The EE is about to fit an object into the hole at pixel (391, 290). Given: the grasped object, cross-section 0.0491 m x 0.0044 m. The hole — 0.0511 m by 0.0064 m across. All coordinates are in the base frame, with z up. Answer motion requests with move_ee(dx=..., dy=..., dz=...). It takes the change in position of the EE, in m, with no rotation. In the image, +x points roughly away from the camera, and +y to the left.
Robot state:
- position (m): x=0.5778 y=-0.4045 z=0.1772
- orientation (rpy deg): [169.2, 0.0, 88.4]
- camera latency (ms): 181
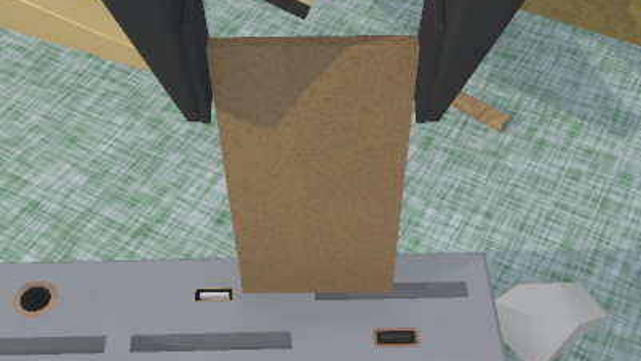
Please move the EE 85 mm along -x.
move_ee(dx=-0.0850, dy=0.0000, dz=0.0000)
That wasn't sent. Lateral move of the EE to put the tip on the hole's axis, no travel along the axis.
move_ee(dx=-0.0005, dy=-0.0247, dz=0.0000)
